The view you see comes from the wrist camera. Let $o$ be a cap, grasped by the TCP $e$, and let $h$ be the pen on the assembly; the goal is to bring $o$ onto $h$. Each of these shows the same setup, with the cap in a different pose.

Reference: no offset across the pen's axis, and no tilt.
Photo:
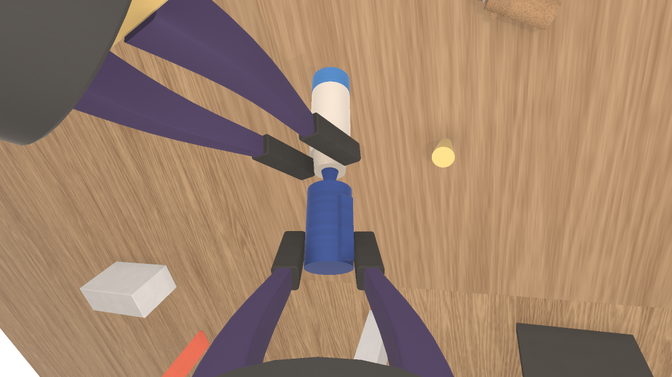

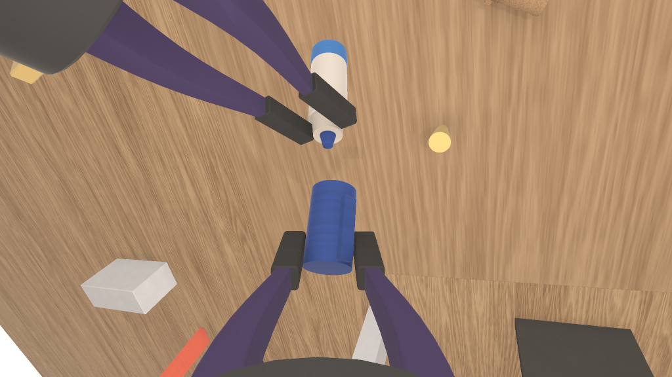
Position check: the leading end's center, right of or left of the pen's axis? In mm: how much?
right, 3.2 mm
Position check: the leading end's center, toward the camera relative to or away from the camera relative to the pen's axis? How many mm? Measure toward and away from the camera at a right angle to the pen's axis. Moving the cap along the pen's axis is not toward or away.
away, 0.2 mm
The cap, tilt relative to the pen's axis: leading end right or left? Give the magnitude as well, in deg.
right, 4 degrees

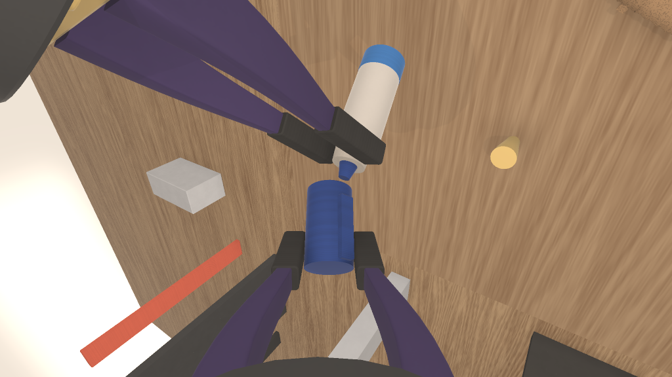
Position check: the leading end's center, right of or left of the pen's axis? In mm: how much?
left, 3.9 mm
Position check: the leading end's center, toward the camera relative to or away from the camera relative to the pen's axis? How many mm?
away, 11.4 mm
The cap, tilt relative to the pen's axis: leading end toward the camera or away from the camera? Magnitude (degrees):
away, 11 degrees
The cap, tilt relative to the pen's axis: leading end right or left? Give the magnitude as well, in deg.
left, 17 degrees

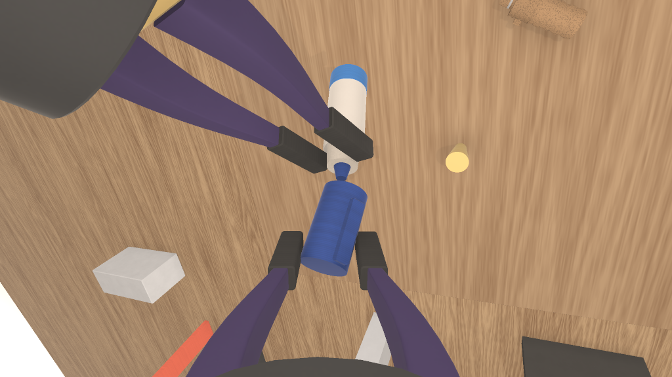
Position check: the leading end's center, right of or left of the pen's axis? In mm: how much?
right, 2.5 mm
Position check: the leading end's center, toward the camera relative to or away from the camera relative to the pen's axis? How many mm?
toward, 0.7 mm
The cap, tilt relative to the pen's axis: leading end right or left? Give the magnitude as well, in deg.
right, 12 degrees

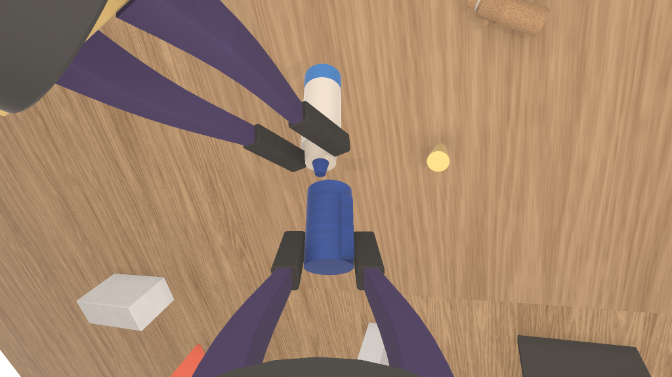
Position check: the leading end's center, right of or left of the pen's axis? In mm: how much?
right, 4.4 mm
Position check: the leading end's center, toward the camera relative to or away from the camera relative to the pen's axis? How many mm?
away, 0.4 mm
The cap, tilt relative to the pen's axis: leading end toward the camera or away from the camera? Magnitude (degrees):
0 degrees
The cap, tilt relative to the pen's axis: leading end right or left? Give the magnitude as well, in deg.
0 degrees

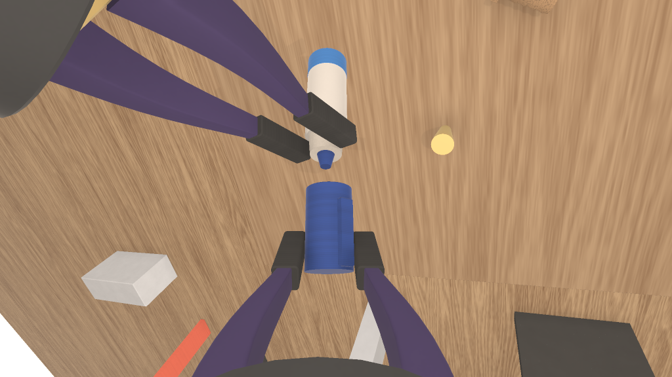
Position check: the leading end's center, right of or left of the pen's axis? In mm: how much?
right, 1.6 mm
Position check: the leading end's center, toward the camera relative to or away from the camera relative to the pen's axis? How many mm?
away, 1.7 mm
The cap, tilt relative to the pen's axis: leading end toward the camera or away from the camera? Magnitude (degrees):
toward, 8 degrees
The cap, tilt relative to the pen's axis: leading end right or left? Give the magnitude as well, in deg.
left, 1 degree

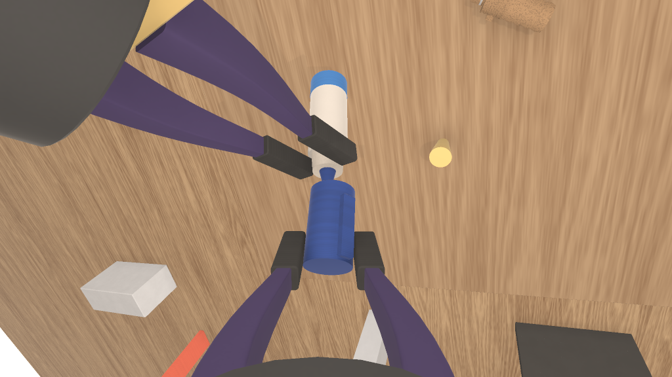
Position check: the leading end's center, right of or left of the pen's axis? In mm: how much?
right, 2.5 mm
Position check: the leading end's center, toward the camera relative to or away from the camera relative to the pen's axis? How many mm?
toward, 4.1 mm
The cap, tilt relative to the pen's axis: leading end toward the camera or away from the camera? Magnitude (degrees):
away, 3 degrees
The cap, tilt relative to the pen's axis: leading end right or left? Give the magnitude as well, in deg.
right, 3 degrees

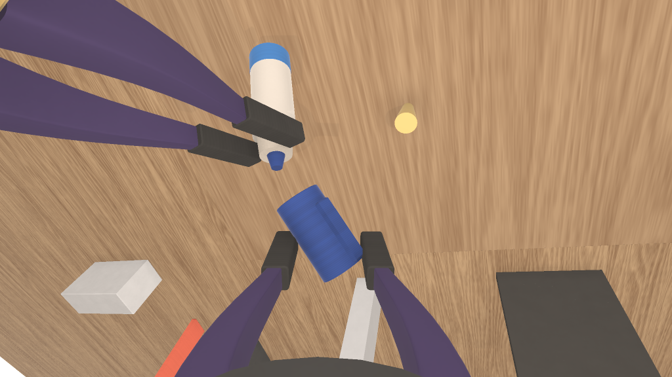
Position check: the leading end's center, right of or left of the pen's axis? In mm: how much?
right, 7.3 mm
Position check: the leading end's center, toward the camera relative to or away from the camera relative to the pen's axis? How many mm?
toward, 0.9 mm
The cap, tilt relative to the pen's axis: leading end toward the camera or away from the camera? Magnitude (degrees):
toward, 16 degrees
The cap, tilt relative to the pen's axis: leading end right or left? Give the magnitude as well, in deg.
left, 29 degrees
